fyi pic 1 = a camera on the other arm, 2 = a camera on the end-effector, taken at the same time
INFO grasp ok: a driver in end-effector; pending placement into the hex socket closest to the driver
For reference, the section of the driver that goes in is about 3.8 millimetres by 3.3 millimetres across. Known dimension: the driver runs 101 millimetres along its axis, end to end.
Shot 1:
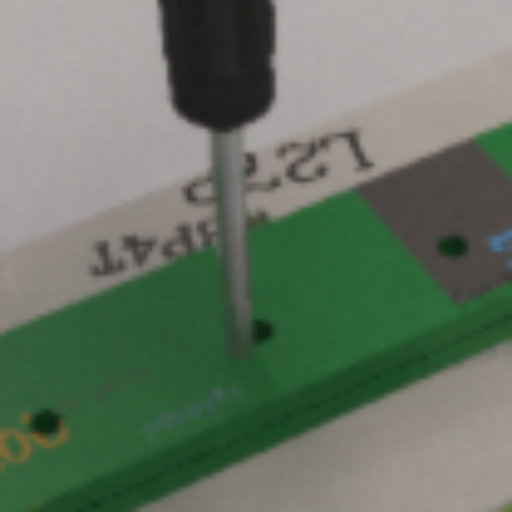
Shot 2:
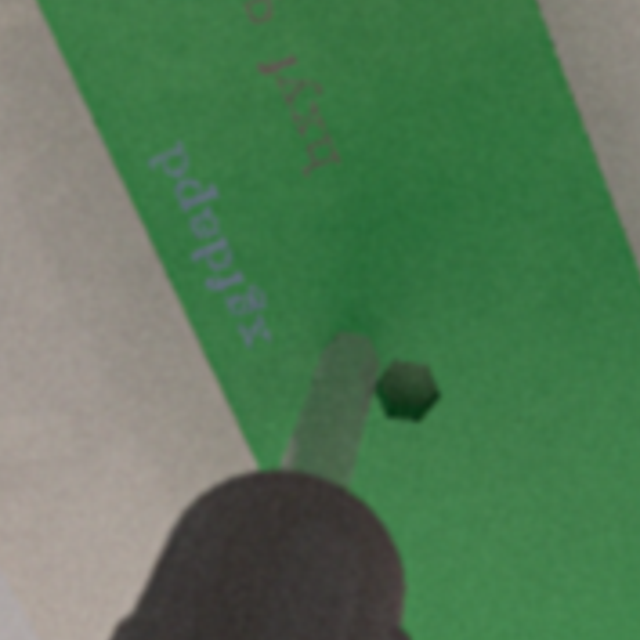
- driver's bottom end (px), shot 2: (350, 357)
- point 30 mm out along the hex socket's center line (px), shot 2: (381, 545)
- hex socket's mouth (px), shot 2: (407, 391)
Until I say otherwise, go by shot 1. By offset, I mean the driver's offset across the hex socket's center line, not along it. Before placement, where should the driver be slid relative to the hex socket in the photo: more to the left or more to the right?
It should be slid more to the right.
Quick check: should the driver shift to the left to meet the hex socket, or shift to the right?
It should shift to the right.
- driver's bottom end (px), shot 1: (241, 351)
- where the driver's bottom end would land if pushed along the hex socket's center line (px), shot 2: (351, 356)
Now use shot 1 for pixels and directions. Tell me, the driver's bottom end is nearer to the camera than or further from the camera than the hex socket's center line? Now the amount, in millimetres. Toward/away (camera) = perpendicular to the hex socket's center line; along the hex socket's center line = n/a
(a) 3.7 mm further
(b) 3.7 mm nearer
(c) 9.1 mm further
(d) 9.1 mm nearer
b
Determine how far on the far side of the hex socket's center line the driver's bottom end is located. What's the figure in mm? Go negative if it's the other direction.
-3.7
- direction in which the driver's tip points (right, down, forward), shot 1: [0.00, 0.58, 0.82]
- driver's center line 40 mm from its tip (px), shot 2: (283, 584)
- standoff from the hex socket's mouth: 0.4 mm
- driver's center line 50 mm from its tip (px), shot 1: (217, 19)
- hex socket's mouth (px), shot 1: (256, 331)
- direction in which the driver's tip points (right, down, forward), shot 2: [0.01, -0.41, 0.91]
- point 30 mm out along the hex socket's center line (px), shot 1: (241, 146)
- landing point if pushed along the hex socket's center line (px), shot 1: (241, 354)
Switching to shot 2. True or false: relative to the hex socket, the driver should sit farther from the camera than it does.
True
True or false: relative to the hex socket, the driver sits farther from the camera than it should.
False
